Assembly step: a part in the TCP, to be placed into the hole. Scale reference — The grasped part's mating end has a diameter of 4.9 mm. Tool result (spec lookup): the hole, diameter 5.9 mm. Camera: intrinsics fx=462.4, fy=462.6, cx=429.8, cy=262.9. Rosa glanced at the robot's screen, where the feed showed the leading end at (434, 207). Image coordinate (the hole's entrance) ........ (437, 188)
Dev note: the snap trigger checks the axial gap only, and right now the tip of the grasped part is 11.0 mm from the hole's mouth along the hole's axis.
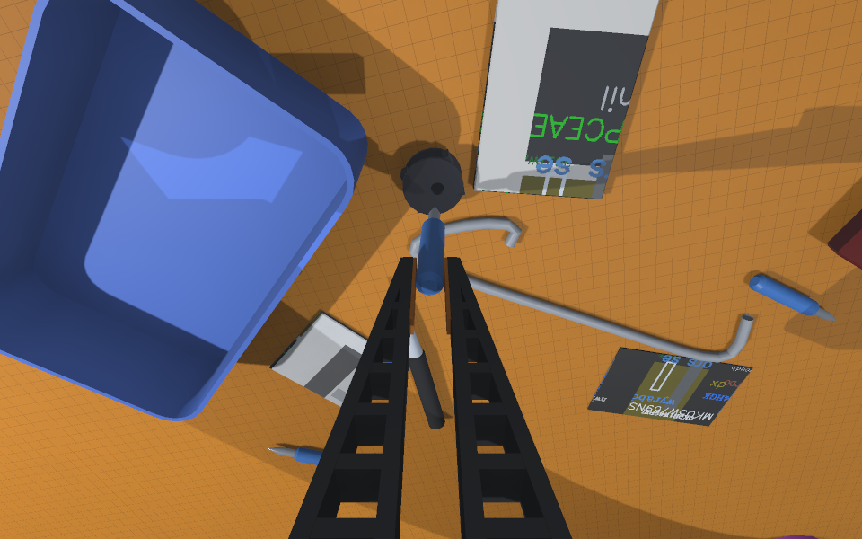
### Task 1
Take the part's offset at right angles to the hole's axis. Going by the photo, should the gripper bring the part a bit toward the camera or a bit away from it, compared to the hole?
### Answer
A bit toward the camera, 4 mm.
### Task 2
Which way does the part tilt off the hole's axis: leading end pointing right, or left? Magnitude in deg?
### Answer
right, 2°
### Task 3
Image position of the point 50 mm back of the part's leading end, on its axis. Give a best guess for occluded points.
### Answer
(430, 269)
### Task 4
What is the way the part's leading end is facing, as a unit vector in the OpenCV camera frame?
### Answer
[0.04, -0.52, 0.85]
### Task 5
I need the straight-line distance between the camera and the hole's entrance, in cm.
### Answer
20.9 cm
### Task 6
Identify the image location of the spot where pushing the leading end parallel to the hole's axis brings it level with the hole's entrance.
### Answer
(434, 197)
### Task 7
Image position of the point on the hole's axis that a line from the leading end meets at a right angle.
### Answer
(437, 198)
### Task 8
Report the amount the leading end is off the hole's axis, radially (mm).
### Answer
4 mm
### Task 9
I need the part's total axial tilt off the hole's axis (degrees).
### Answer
2°
